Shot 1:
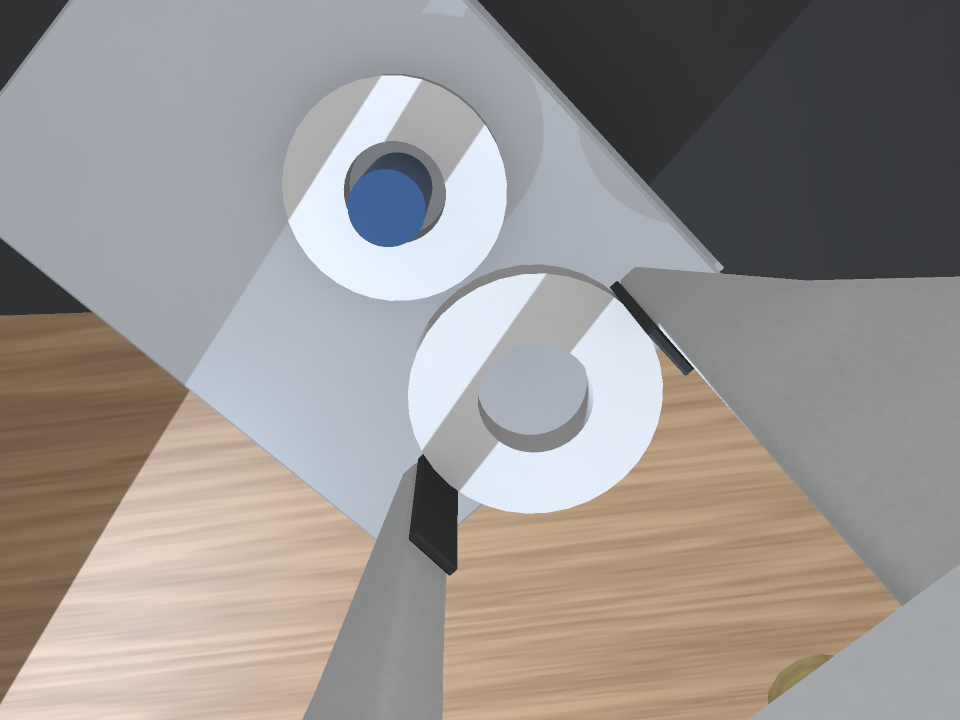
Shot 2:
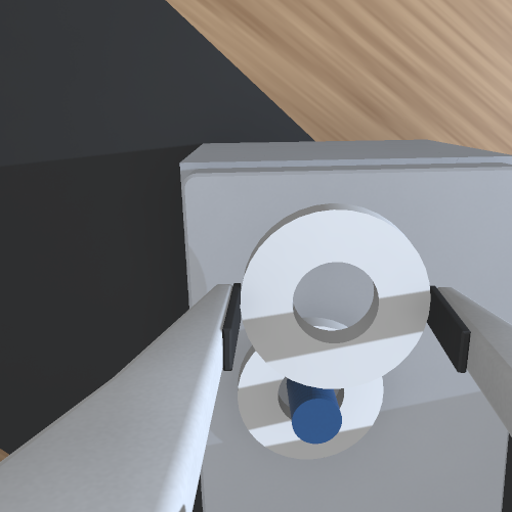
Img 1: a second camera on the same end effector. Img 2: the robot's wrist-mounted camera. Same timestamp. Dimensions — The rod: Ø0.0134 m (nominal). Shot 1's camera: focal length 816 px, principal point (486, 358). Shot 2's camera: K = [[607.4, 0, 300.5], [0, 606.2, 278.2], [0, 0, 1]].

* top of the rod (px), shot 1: (386, 208)
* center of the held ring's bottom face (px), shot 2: (332, 292)
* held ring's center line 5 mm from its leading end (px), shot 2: (334, 299)
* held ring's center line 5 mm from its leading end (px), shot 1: (534, 393)
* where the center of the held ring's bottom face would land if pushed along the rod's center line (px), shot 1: (529, 366)
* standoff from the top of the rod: 8.3 mm
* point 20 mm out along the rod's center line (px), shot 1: (373, 234)
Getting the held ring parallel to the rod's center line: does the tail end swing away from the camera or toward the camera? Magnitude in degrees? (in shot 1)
away, 3°
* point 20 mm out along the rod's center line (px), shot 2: (326, 464)
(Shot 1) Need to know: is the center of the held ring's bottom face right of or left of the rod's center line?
right
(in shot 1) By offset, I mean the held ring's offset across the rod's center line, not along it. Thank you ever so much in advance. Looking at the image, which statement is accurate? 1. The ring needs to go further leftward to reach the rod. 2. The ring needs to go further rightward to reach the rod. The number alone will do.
1
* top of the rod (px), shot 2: (317, 421)
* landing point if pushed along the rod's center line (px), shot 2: (328, 282)
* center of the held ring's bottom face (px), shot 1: (531, 383)
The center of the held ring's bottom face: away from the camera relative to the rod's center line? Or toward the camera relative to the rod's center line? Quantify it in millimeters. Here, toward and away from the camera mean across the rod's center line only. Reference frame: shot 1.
away, 27.3 mm
